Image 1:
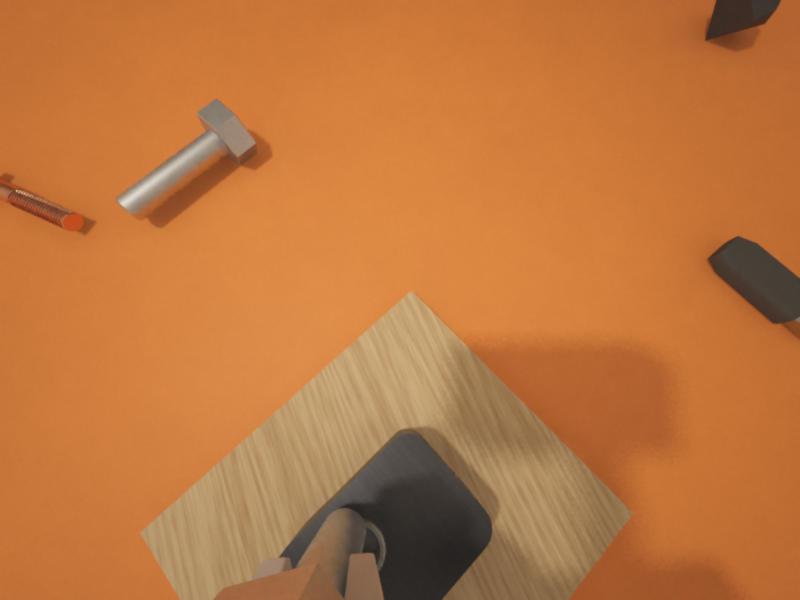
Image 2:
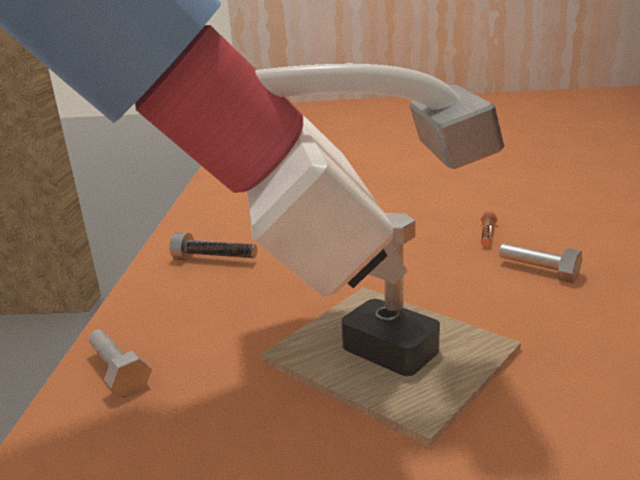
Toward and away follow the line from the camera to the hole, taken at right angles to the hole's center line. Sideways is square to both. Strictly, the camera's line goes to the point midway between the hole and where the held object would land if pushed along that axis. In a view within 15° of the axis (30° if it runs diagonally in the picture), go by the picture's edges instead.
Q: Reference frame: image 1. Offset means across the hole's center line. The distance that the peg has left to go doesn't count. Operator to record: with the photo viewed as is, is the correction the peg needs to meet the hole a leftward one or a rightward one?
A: Rightward
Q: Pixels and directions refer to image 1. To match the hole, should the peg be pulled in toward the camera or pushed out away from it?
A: Pushed out
